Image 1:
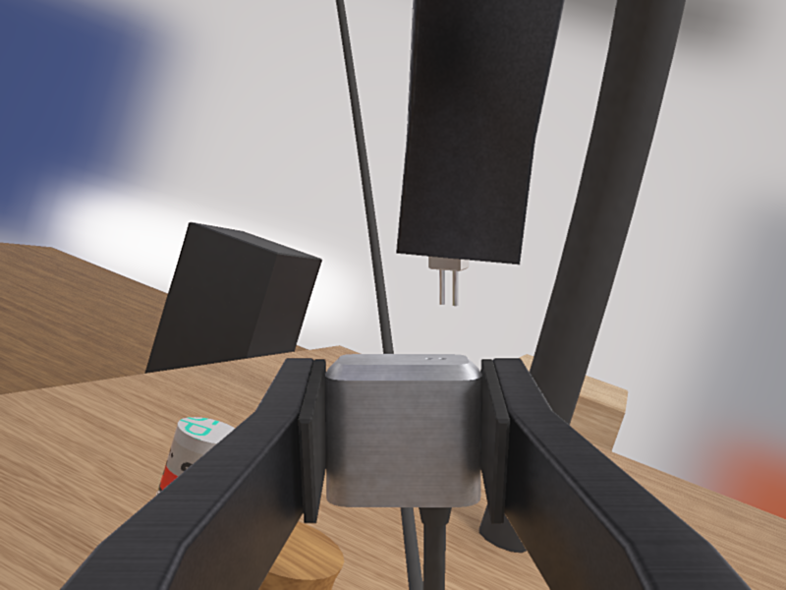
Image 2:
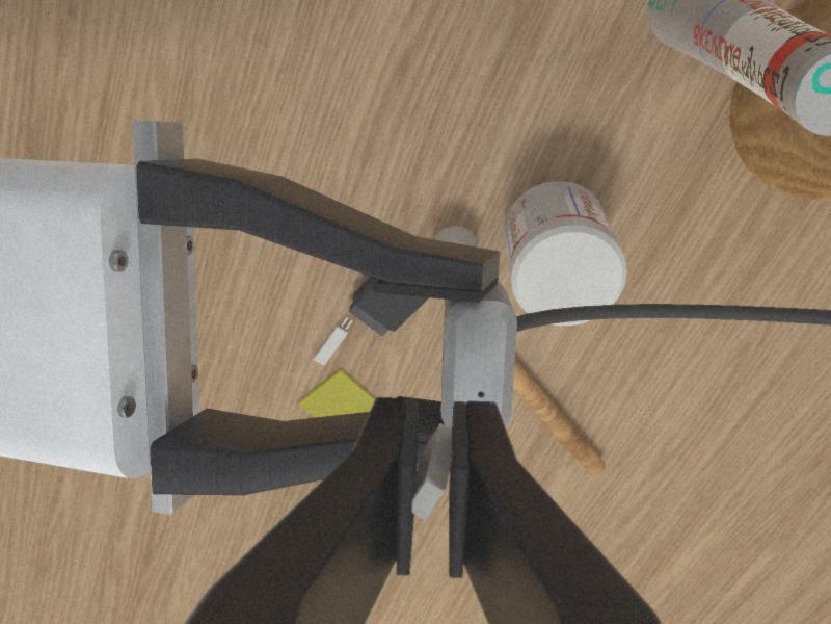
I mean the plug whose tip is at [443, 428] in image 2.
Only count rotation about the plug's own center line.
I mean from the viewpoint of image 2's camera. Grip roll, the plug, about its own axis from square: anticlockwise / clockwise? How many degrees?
Clockwise, 28.8 deg
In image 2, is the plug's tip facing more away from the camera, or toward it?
Away
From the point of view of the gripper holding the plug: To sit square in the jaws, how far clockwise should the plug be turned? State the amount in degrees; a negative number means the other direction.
-28.8
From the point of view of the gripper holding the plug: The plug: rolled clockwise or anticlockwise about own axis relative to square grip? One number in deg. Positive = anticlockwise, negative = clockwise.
-28.8
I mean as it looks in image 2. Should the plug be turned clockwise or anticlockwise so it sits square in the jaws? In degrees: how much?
Anticlockwise, 28.8 deg
